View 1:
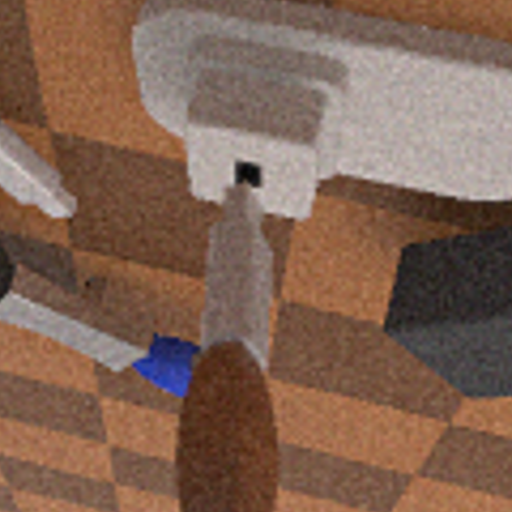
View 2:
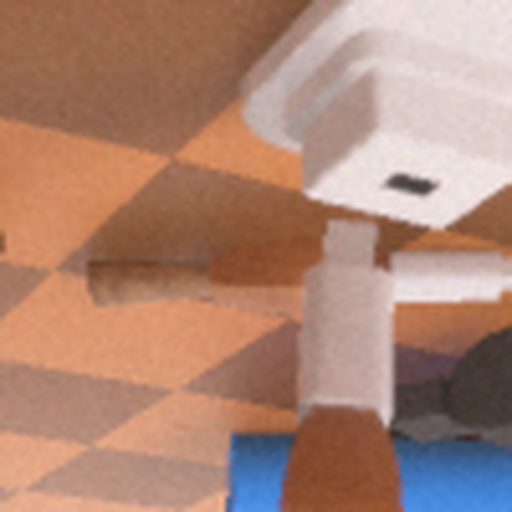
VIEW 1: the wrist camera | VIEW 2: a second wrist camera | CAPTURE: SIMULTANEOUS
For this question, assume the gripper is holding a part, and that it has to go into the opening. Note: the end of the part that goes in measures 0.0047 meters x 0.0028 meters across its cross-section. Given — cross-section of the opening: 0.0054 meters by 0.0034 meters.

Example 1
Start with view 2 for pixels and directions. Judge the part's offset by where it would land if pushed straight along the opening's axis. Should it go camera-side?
No.
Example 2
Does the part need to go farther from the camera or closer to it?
Farther from the camera, by 5 mm.
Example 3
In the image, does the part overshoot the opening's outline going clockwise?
No.
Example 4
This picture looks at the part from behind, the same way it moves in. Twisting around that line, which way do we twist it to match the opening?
Clockwise.
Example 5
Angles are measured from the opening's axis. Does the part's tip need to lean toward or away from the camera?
It needs to lean toward the camera.
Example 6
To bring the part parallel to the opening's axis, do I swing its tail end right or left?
Right
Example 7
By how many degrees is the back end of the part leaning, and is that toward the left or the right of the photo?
2.2°, toward the left.
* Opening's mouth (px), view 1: [248, 174]
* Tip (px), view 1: [243, 195]
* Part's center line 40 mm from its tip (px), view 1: [226, 498]
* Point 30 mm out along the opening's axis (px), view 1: [188, 388]
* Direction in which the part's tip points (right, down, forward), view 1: [0.07, -0.89, 0.45]
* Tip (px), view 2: [350, 230]
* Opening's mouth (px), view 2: [411, 185]
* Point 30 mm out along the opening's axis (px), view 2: [419, 456]
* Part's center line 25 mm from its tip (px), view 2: [341, 441]
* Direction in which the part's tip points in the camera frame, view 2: [0.07, -0.89, 0.45]
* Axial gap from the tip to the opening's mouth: 8 mm
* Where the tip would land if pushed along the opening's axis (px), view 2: [349, 162]
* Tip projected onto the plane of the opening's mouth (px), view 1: [259, 140]
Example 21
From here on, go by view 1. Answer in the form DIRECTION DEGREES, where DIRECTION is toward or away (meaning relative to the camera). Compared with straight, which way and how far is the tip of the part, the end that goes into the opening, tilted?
away 11.1
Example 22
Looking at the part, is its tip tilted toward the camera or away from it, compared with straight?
away
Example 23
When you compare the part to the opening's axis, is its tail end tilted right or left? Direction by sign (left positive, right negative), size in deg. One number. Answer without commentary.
-9.8
